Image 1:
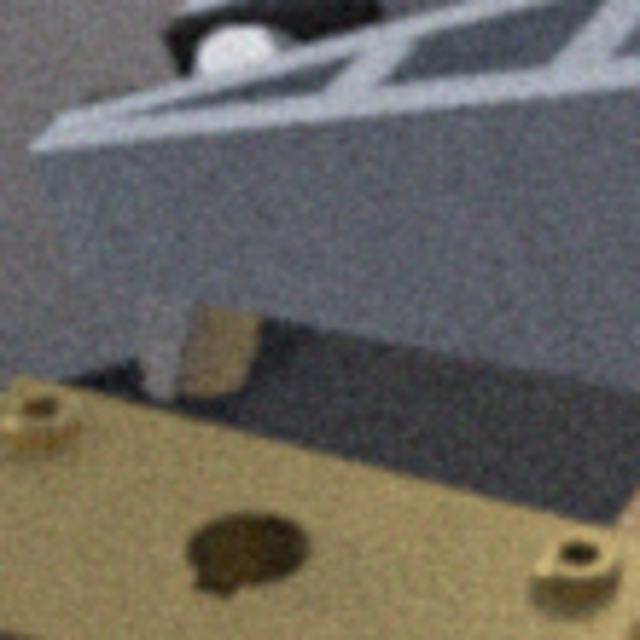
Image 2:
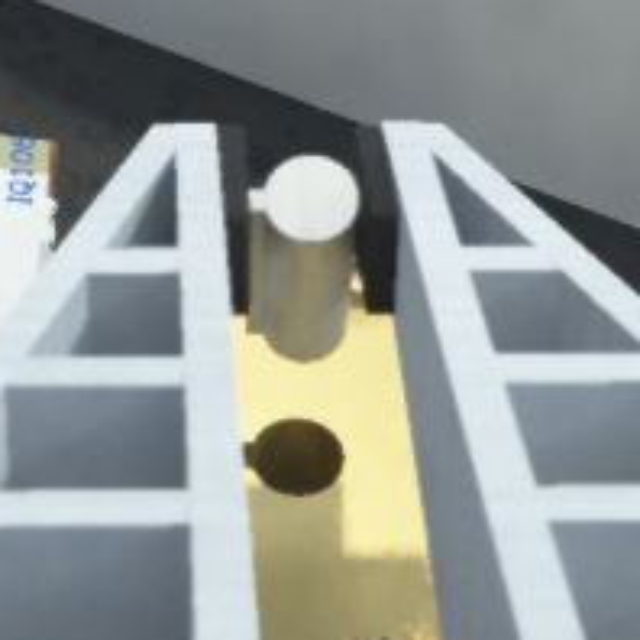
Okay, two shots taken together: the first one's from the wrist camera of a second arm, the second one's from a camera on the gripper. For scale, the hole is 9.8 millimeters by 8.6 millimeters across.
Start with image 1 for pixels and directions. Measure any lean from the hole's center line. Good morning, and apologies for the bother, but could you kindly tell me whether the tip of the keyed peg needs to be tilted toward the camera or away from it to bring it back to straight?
Toward
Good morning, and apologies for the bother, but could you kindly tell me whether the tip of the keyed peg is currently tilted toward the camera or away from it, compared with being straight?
Away
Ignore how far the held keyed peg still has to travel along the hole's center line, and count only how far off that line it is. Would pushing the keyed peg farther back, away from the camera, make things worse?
Yes
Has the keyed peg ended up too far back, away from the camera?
Yes
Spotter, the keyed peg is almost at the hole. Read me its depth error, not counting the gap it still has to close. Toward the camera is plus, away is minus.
-2 mm
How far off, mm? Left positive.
3 mm
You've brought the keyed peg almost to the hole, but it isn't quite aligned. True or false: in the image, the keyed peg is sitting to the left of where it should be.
True
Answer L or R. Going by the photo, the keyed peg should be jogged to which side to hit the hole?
R
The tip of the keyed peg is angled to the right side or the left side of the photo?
It is angled to the left side.
